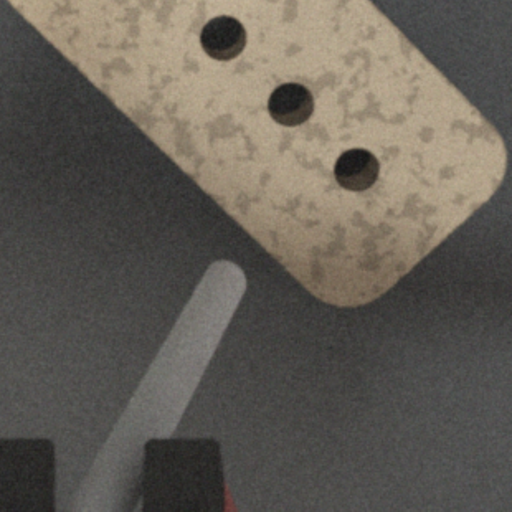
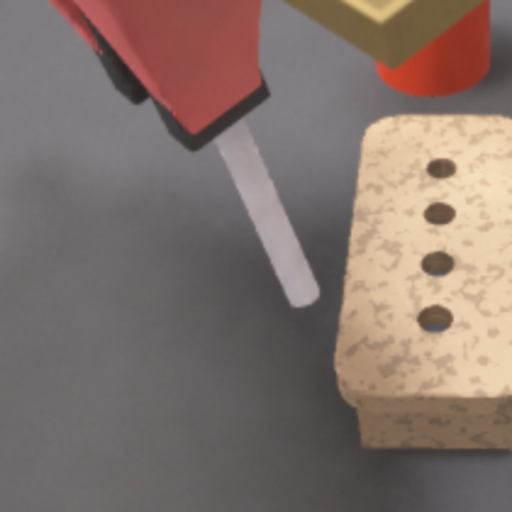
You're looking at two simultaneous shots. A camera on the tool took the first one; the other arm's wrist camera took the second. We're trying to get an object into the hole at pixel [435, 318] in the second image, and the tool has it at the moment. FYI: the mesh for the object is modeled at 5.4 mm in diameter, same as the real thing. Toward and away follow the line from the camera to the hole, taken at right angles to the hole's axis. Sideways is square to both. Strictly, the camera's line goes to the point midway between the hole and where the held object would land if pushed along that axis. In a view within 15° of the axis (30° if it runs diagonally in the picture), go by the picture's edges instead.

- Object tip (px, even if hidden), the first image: (226, 278)
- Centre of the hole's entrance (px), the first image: (356, 169)
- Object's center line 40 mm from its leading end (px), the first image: (119, 474)
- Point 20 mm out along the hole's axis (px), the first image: (399, 237)
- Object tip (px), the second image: (306, 299)
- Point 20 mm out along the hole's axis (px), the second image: (430, 235)
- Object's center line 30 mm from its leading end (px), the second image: (237, 147)
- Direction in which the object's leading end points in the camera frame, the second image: [0.31, 0.84, 0.45]
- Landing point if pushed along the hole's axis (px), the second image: (307, 307)
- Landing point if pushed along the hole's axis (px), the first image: (224, 269)
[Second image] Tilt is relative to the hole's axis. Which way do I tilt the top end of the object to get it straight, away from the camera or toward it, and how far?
Toward the camera, 17 degrees
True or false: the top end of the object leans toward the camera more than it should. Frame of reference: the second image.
False
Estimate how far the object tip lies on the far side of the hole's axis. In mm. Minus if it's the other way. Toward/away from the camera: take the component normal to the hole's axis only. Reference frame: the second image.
5.9
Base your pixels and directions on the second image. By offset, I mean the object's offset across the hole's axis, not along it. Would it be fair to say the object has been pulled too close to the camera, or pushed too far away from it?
pushed
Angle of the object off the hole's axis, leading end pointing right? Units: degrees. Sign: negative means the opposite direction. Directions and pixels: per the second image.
14
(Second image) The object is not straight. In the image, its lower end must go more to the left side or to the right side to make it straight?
left
